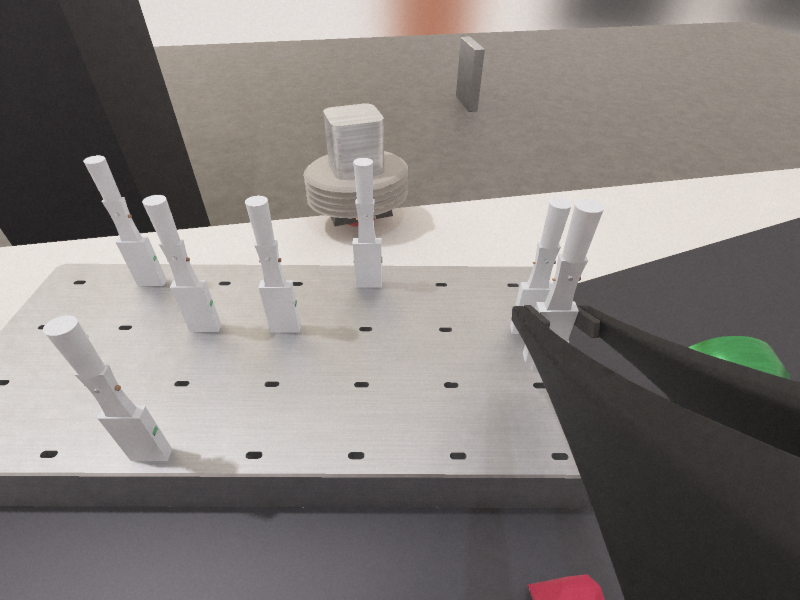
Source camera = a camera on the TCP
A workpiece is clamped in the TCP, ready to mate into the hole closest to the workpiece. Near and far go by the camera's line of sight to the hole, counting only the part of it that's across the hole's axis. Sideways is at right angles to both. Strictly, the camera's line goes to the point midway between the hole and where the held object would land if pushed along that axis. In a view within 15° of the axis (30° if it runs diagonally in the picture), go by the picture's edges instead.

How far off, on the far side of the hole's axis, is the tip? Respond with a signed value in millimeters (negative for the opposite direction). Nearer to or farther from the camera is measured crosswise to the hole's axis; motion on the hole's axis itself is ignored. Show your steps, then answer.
Tip at (536, 371), hole at (540, 385)
Gap along the axis ≈ 8.5 mm
Pushed straight in, it lands at (531, 386)
Its miss has a component of 4.2 px nearer to the camera
Scale that way ≈ 2.2 px/mm
Offset = 4.2 / 2.2 = 1.9 mm
Answer: -1.9
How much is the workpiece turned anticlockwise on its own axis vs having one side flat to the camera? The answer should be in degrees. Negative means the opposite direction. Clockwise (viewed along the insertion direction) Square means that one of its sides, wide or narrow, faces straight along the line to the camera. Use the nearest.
26
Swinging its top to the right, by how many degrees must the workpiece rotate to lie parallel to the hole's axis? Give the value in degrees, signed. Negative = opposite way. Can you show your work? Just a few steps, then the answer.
Tip at (536, 371)
50 mm back along its center line: (574, 252)
If it were straight, that would be at (576, 252)
The difference has a component of 1.7 px to the left
At about 4.0 px/mm, that's 1.7 / 4.0 = 0.4 mm
Its top leans asin(0.4 / 50) = 0° that way
Answer: 0
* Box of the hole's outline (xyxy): [533, 382, 547, 388]
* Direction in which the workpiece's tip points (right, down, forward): [0.00, 0.73, 0.68]
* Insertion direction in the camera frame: [-0.01, 0.73, 0.68]
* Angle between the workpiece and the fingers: 61°
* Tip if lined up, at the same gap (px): (545, 370)
